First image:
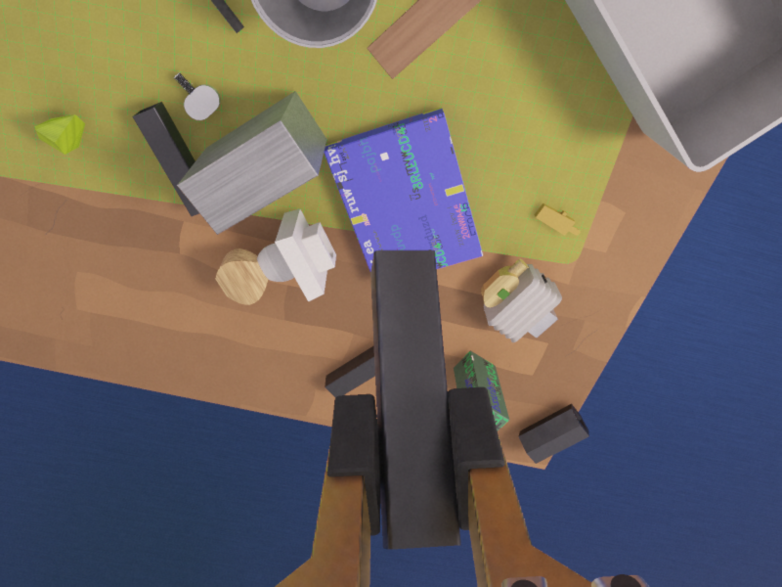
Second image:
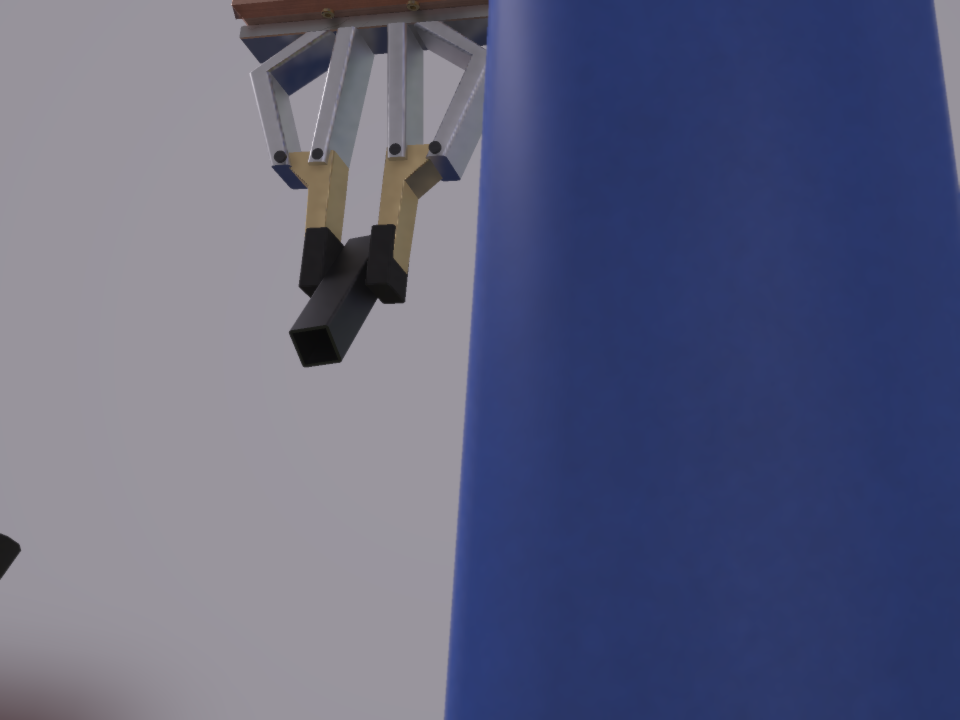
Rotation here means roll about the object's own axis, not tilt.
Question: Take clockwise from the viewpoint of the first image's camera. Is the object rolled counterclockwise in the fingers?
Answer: No
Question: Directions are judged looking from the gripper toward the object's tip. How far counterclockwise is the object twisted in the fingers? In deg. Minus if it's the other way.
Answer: -7.7
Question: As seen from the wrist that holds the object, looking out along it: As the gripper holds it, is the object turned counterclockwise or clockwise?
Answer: Clockwise
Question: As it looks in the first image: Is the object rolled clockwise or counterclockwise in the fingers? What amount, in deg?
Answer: 7.7 degrees clockwise
